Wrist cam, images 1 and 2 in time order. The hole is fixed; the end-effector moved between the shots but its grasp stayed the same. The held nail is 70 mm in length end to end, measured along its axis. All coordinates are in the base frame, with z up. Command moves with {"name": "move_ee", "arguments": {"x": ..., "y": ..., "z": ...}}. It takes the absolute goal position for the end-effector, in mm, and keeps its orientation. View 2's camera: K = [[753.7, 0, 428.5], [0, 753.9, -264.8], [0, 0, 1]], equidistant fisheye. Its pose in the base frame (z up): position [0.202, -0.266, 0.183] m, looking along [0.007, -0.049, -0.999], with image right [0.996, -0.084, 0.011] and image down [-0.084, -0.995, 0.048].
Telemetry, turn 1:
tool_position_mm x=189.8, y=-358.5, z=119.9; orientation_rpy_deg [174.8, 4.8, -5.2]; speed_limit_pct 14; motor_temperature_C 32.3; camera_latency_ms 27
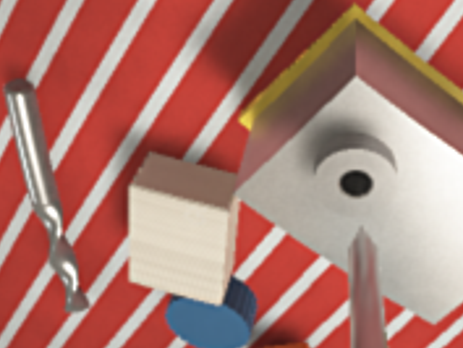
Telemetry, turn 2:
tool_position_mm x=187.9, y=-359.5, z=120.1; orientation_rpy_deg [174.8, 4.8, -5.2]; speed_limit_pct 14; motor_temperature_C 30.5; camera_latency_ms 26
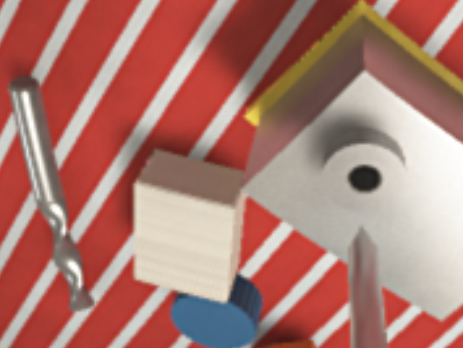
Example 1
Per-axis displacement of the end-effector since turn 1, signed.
x=-1.9, y=-1.0, z=0.2

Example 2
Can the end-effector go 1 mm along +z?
{"name": "move_ee", "arguments": {"x": 187.9, "y": -359.5, "z": 121.1}}
